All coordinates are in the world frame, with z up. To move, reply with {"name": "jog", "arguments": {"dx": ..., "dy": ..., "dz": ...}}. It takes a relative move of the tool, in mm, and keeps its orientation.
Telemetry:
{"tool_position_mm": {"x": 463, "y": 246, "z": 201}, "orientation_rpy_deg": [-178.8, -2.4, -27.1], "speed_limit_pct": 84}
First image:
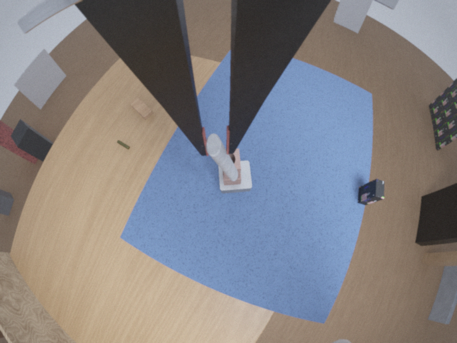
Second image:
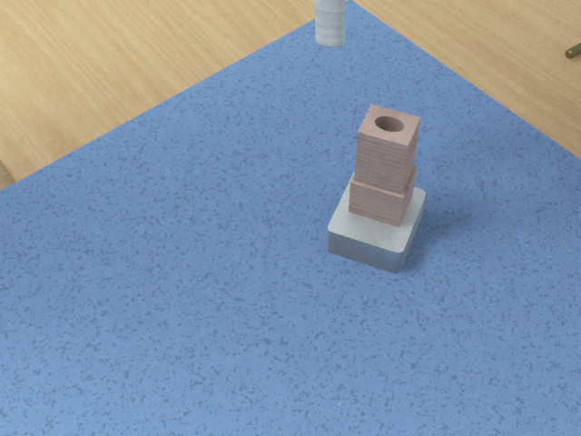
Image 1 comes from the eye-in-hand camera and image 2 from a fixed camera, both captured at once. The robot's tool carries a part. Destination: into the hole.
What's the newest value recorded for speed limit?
84%

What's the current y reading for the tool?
246 mm

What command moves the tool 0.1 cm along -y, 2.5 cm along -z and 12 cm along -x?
{"name": "jog", "arguments": {"dx": -120, "dy": -1, "dz": -25}}
